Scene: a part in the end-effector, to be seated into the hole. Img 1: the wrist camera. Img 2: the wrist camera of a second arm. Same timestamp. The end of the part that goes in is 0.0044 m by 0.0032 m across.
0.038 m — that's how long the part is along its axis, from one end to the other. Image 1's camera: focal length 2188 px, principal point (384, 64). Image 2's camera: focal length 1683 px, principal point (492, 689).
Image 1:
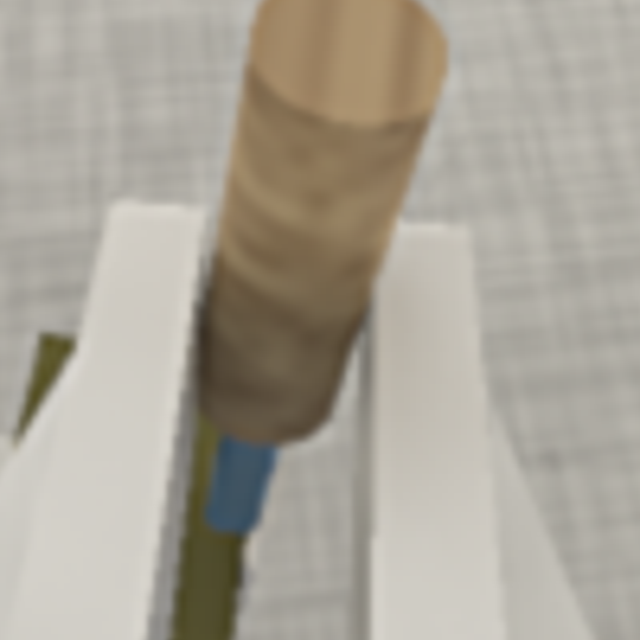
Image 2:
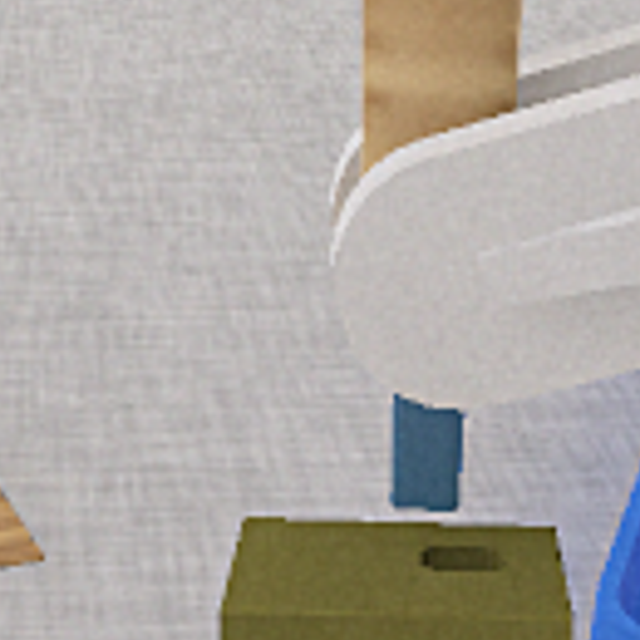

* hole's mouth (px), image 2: (462, 558)
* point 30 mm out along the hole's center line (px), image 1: (174, 196)
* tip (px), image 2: (424, 503)
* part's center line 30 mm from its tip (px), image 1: (321, 161)
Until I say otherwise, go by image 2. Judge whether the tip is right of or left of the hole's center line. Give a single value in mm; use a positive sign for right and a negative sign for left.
-2.4
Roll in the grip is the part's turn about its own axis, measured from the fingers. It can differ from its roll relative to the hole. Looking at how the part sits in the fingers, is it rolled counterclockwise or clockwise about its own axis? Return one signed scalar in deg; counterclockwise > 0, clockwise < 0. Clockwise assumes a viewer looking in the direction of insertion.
-3
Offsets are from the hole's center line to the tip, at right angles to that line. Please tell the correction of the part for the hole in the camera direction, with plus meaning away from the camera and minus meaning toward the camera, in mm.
-4.9 mm
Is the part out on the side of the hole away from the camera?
Yes
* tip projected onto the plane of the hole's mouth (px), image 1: (233, 516)
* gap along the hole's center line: 1.6 mm
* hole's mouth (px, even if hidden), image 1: (142, 538)
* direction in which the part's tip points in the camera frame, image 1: [-0.19, 0.69, 0.70]
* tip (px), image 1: (235, 500)
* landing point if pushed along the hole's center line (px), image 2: (424, 527)
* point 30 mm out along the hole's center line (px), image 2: (485, 33)
